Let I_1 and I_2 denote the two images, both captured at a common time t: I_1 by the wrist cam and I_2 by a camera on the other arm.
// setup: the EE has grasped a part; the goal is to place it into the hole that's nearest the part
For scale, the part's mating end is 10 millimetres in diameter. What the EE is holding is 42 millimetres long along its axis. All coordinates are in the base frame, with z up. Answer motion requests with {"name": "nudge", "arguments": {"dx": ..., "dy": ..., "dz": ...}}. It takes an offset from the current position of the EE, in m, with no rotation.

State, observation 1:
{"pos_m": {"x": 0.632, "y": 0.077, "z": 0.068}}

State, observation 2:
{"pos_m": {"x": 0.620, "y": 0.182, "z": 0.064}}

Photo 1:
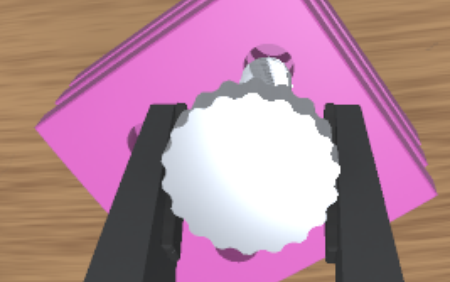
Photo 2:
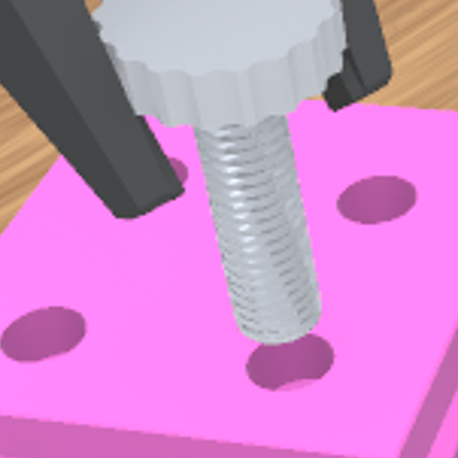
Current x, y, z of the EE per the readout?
{"x": 0.620, "y": 0.182, "z": 0.064}
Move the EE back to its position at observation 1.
{"name": "nudge", "arguments": {"dx": 0.012, "dy": -0.105, "dz": 0.004}}
